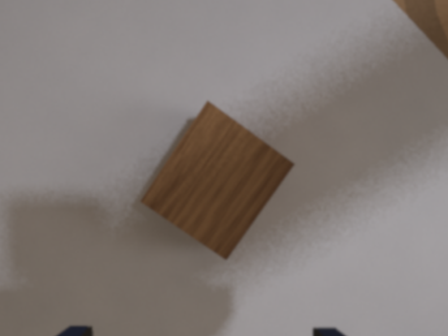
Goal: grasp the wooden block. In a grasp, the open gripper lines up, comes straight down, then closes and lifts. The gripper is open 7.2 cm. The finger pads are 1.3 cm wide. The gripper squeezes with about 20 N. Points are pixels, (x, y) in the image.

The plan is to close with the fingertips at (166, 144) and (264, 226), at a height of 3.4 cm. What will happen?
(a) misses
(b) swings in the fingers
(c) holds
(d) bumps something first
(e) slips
c
